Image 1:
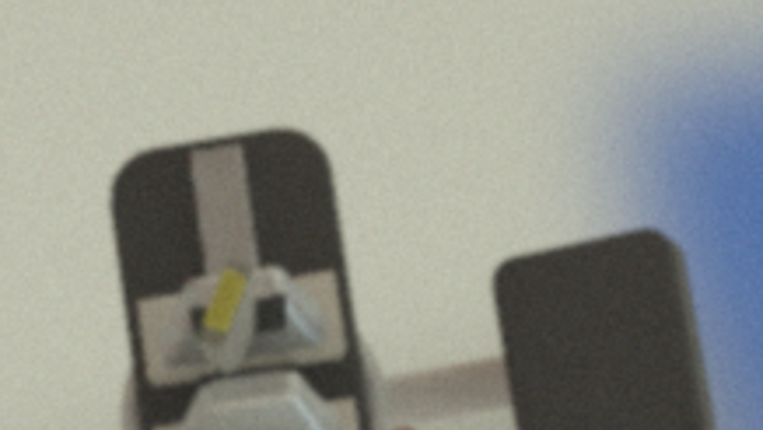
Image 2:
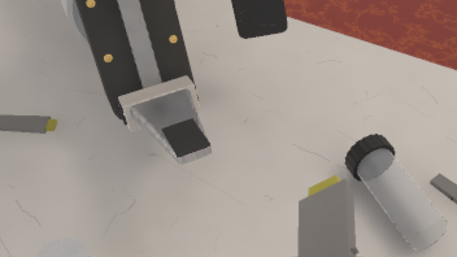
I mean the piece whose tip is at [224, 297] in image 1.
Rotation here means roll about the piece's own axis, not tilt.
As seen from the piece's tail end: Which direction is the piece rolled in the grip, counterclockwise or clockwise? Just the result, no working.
Counterclockwise

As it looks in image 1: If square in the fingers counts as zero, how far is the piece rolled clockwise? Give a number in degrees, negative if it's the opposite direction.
29
